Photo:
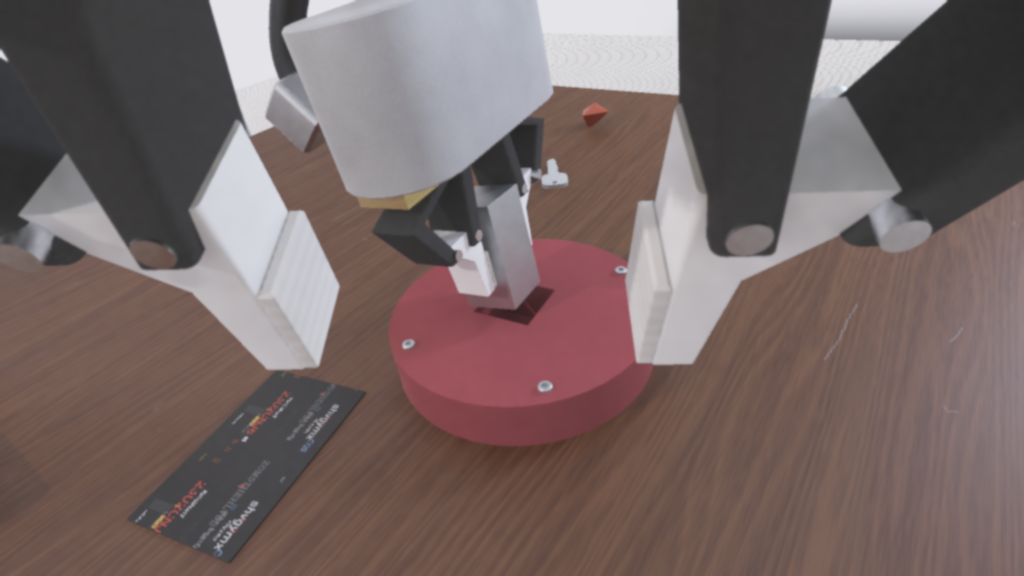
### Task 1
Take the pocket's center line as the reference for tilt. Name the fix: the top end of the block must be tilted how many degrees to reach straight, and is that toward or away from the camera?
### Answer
8 degrees toward the camera

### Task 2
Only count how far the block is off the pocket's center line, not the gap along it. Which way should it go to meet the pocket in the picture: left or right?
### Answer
Right

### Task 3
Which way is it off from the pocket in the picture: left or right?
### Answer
Left

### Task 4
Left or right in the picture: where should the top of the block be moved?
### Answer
Right

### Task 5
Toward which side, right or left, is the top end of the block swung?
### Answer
left
